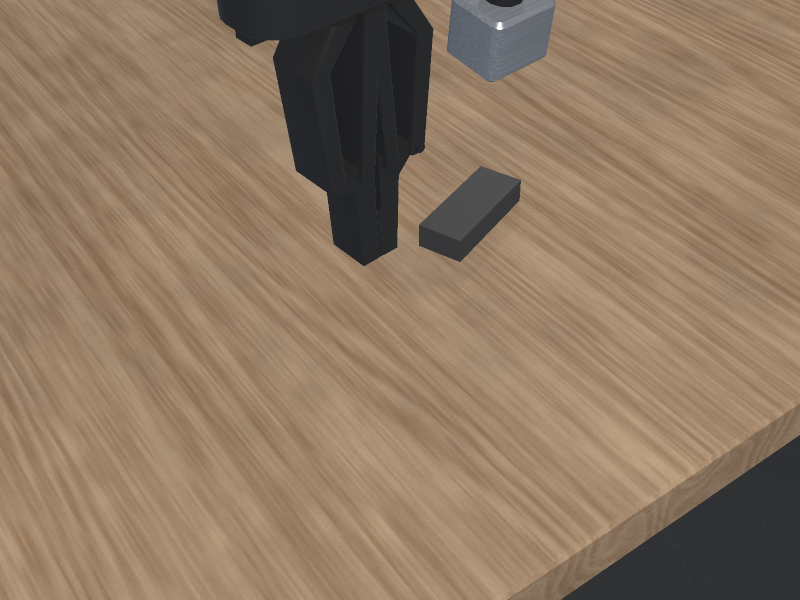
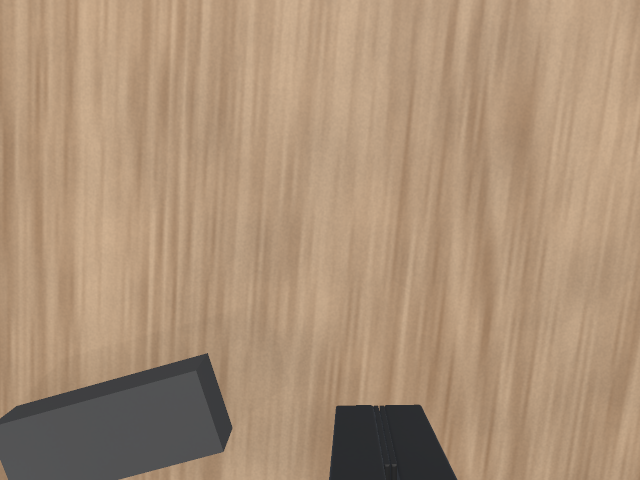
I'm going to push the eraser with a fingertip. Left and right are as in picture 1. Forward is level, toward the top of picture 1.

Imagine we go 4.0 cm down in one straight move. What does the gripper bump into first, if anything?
The table
